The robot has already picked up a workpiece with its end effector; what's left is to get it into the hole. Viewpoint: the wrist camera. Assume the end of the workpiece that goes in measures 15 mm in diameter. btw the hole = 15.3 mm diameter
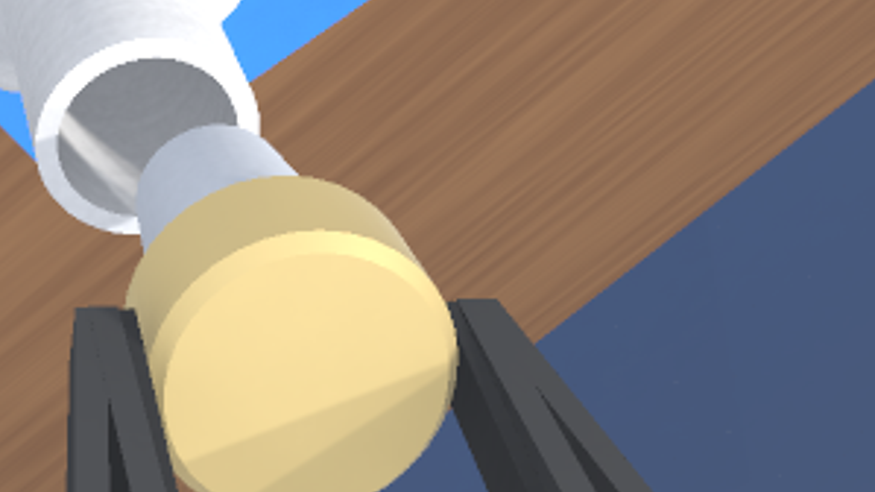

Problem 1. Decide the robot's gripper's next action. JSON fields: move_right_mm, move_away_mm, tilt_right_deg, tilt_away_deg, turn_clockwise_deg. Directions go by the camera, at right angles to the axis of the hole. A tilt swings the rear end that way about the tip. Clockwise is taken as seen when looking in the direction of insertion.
{"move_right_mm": -3.3, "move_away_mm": -1.2, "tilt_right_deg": -3, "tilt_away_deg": 6, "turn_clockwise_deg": 0}
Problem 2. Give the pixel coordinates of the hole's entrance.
(147, 138)
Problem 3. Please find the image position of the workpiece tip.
(212, 197)
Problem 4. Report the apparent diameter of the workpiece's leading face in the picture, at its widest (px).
156
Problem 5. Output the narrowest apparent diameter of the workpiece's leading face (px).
139
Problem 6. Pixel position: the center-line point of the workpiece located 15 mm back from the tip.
(266, 305)
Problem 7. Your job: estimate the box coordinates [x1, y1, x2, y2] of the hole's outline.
[57, 57, 237, 216]
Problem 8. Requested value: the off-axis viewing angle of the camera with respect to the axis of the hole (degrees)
36
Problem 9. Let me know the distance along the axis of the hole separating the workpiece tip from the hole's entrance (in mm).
8
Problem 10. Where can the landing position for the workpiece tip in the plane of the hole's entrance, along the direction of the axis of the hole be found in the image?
(189, 136)
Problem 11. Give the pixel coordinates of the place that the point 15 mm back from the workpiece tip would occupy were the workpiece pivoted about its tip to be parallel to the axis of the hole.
(263, 327)
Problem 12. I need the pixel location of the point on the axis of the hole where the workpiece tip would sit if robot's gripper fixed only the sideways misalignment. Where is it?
(169, 198)
